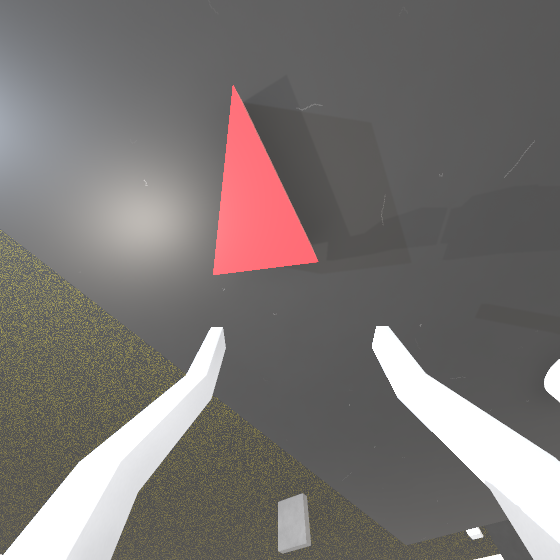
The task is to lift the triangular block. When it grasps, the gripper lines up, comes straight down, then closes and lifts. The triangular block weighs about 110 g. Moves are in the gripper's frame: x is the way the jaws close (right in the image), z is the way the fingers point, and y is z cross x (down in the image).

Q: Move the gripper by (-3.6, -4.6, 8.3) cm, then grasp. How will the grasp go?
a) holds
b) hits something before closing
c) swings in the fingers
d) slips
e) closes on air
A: b

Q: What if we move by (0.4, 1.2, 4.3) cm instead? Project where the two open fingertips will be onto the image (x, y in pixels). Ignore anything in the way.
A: (245, 308) and (353, 308)

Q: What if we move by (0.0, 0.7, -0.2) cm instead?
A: (225, 350) and (372, 349)
